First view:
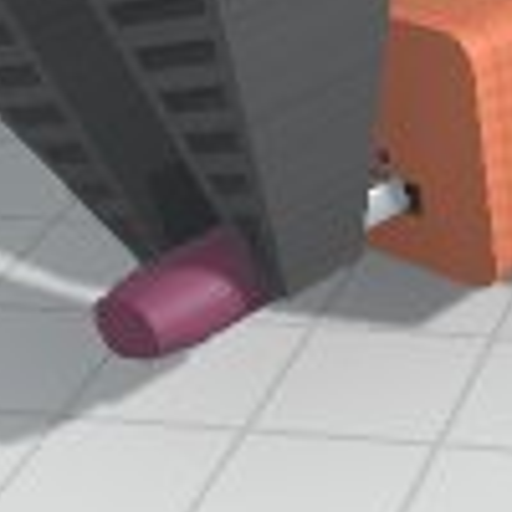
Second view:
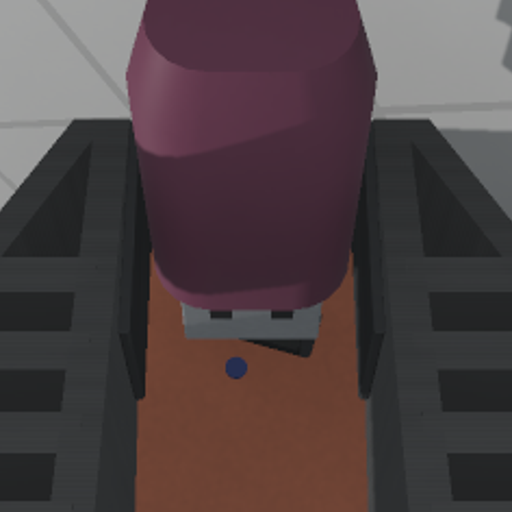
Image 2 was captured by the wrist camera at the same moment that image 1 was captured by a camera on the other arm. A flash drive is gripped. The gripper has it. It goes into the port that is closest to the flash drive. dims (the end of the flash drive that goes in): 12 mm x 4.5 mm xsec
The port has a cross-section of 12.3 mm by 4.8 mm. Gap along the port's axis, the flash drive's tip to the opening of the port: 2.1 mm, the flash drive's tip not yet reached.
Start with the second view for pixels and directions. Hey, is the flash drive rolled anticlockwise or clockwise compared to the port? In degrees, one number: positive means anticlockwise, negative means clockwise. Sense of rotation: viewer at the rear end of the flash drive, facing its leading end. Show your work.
Across its leading end, its midline runs from [185, 317] to [317, 317]
Matched to the port, that would run from [189, 299] to [315, 334]
So it's rolled about 17° anticlockwise
Answer: +17

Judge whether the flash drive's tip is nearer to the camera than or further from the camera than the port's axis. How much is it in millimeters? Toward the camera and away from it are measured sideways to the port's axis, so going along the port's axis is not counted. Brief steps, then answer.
The second view: leading end at [251, 317], port at [252, 318]
The first view: leading end at [377, 191], port at [389, 191]
Let g be the gap along the axis, d the offset away from the second view's camera, and s the offset to the right in the second view
s ≈ -0.1 mm
In the second view it looks 0.1 mm out along the axis: 0.4 g + 0.91 d = 0.1
In the first view it looks 1.5 mm out along the axis: 0.8 g + 0.17 d + 0.57 s = 1.5
Solving: g = 2.1 mm, d = -0.8 mm
Answer: 0.8 mm nearer

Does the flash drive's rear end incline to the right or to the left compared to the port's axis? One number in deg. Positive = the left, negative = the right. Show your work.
Leading end at [251, 317]
30 mm back along its center line: [251, 140]
If it were straight, that would be at [251, 140]
The difference has a component of 0.0 px to the left
At about 14.38 px/mm, that's 0.0 / 14.38 = 0.0 mm
Its rear end leans asin(0.0 / 30) = 0° that way
Answer: 0
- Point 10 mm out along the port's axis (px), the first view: [337, 220]
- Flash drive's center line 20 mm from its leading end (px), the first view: [268, 251]
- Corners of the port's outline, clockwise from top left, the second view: [197, 278], [323, 312], [309, 359], [181, 323]
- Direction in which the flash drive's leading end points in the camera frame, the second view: [0.00, 0.49, 0.87]
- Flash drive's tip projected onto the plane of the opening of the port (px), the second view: [251, 326]
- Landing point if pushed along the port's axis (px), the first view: [387, 185]
